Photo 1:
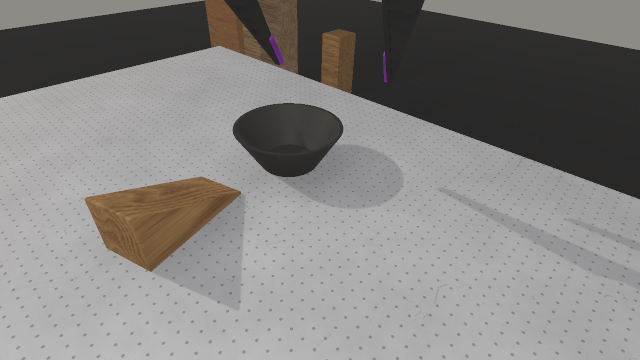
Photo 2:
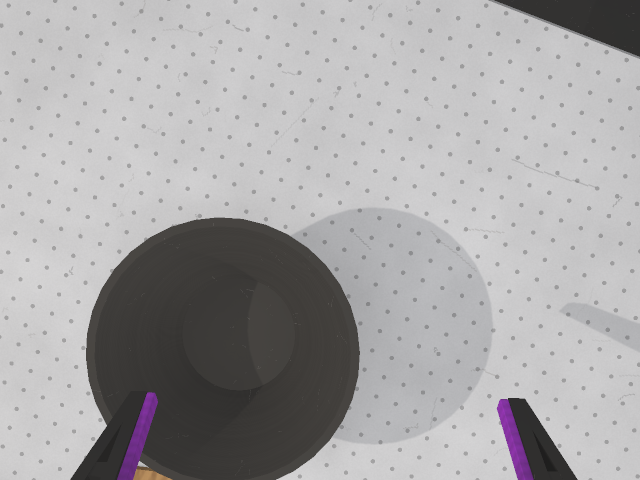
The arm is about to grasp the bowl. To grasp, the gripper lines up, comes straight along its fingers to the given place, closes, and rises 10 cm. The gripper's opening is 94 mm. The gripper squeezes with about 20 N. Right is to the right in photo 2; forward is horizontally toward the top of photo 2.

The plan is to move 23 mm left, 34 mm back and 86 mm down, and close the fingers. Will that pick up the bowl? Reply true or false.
false
